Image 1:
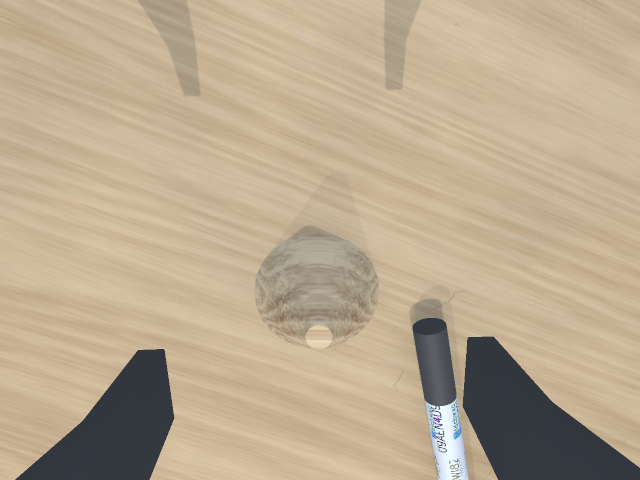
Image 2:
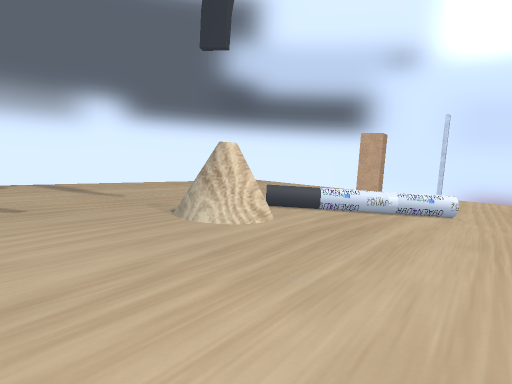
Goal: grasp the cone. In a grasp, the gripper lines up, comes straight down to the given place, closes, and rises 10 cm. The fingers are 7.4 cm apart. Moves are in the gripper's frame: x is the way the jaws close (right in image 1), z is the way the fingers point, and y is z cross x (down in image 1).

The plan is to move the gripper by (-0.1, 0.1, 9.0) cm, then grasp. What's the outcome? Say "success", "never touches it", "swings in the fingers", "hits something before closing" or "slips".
slips

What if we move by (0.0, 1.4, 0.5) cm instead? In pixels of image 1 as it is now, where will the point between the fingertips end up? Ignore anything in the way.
(319, 413)

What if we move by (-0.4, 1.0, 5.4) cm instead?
(305, 316)

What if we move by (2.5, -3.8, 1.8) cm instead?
(408, 210)

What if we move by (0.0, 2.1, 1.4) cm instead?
(319, 414)
